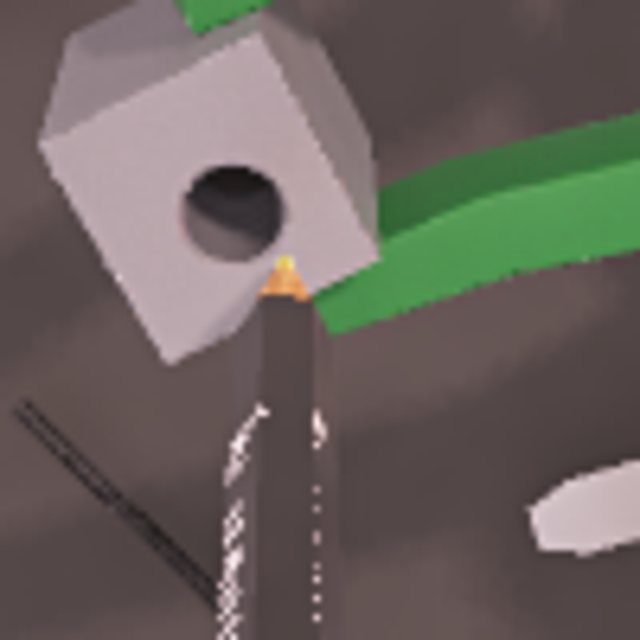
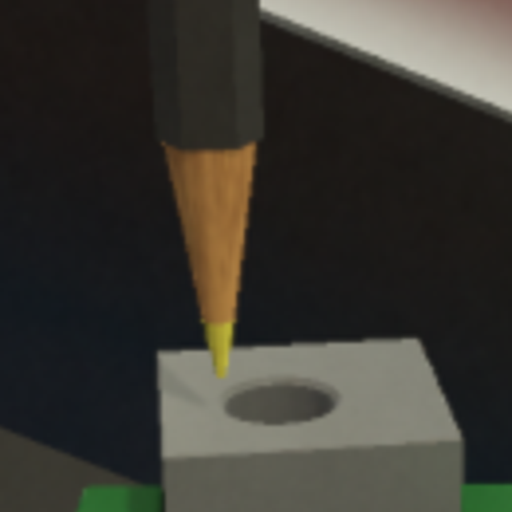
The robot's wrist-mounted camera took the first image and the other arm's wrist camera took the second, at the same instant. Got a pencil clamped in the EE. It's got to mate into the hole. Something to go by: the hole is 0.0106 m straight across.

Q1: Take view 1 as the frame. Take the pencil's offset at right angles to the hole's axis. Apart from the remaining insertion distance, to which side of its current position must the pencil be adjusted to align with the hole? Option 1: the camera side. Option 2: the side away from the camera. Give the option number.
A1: 1
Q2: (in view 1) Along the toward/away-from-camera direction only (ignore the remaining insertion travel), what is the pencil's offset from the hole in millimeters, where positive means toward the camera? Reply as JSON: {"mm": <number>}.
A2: {"mm": -3.3}
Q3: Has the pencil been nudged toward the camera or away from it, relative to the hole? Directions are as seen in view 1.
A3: Away from it
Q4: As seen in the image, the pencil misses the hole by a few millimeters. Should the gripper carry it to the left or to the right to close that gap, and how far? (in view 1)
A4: To the left, 5.5 mm
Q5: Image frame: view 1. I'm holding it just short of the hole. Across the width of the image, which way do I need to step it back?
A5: To the left.
